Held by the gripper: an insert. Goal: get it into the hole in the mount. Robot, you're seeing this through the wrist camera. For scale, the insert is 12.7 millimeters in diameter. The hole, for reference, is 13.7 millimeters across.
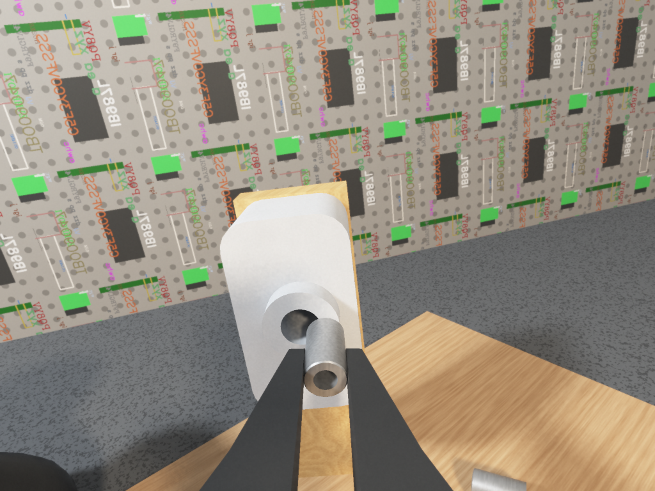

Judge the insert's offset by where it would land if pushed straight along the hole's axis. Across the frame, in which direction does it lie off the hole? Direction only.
right
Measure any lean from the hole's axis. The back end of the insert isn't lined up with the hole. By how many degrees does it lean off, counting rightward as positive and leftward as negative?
+2°
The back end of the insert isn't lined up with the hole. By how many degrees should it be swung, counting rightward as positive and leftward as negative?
-2°
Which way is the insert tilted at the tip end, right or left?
Left
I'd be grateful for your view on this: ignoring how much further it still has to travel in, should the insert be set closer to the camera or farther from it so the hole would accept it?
closer
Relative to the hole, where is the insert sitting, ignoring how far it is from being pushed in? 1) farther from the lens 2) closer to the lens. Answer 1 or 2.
1
